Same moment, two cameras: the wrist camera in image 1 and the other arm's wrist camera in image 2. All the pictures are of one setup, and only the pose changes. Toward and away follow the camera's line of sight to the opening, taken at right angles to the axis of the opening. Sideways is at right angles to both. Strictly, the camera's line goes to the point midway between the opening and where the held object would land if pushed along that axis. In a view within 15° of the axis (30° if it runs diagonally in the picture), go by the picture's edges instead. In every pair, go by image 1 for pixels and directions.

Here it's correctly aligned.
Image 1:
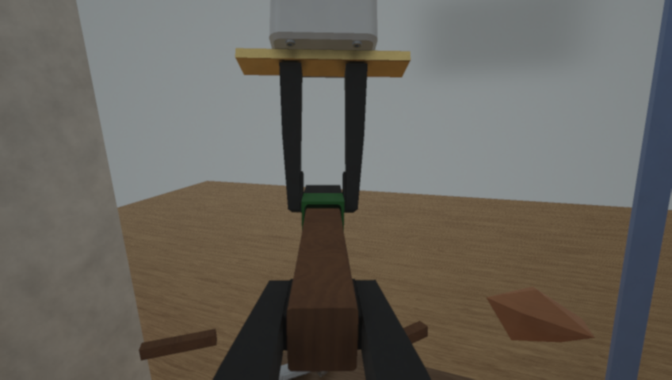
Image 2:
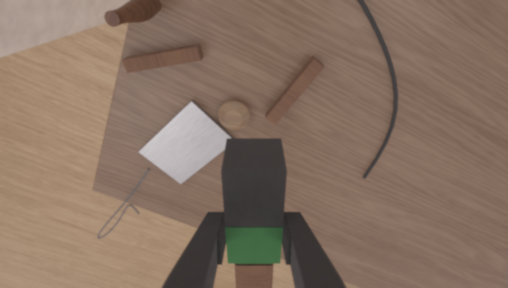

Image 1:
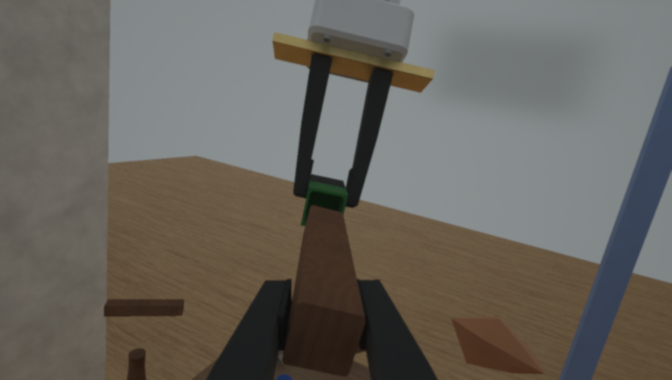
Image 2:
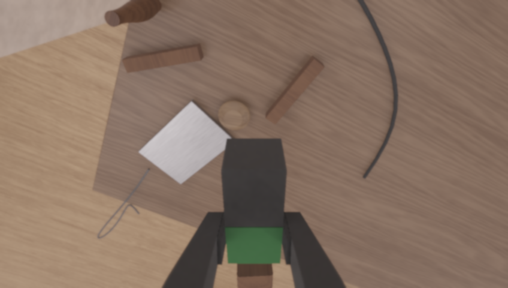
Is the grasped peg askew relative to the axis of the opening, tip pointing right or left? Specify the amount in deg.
Left, 0.1°
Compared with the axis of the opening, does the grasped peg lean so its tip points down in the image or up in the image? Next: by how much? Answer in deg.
0.0°
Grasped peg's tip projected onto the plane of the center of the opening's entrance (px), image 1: [323, 216]

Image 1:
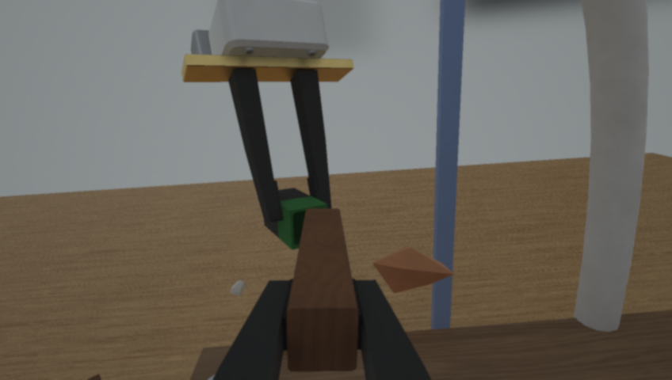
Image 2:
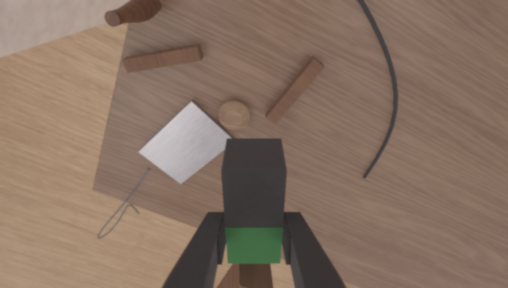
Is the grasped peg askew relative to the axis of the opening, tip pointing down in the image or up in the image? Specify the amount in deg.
Up, 14.7°
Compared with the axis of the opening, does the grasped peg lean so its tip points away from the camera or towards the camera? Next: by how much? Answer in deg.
Away, 22.8°
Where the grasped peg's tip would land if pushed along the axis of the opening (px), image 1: [310, 217]
